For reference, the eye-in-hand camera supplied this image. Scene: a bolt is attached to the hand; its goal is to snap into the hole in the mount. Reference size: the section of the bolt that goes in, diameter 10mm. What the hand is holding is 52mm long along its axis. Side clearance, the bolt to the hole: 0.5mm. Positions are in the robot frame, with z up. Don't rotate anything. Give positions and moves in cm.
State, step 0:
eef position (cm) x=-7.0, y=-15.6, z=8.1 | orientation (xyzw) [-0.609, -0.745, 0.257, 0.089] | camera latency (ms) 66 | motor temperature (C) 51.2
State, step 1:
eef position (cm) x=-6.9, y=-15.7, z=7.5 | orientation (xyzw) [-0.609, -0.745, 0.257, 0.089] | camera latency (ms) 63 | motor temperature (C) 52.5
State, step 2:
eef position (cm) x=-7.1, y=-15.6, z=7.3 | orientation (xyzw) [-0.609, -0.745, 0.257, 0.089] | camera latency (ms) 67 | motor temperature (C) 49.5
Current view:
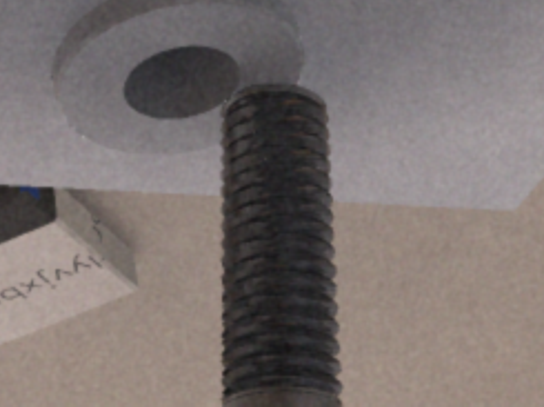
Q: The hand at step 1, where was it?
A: x=-6.9, y=-15.7, z=7.5

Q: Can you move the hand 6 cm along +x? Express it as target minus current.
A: x=6.0, y=0.0, z=0.0
